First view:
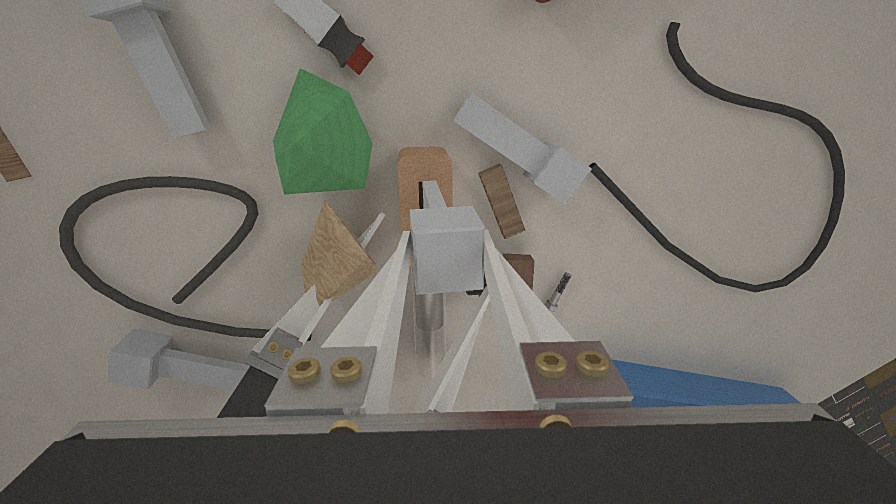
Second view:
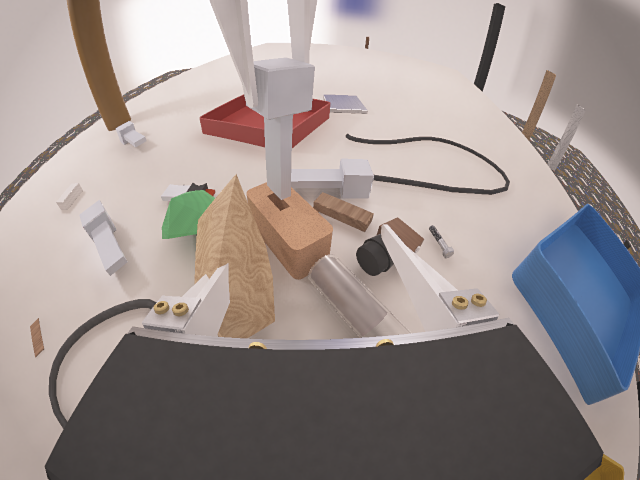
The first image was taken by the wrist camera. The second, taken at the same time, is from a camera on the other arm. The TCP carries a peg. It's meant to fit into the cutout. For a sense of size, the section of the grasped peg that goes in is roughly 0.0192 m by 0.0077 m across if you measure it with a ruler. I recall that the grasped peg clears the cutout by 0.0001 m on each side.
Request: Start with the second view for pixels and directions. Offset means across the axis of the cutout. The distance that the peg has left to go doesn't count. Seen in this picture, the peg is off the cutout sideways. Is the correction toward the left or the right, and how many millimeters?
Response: Toward the left, 1.0 mm

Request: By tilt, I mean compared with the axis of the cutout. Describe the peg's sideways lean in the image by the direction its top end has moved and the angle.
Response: Right, 2°

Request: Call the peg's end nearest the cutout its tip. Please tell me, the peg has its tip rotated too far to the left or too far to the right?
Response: Too far to the left.

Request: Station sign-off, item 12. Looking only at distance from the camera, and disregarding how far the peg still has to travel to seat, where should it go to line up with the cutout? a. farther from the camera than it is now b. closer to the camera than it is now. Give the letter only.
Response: b
